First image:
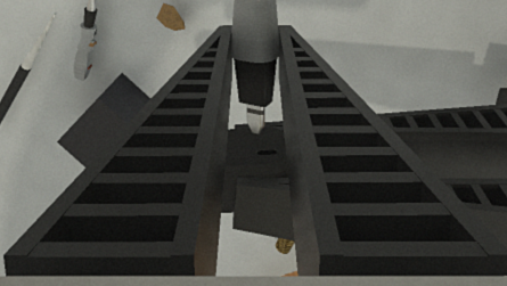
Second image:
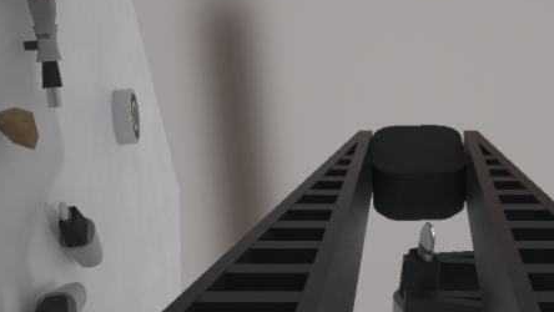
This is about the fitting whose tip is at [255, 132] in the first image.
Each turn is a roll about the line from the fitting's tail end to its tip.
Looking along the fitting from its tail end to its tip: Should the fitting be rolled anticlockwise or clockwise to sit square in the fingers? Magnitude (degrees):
Anticlockwise, 27 degrees
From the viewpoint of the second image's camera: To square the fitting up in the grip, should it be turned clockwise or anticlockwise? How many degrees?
Clockwise, 27 degrees
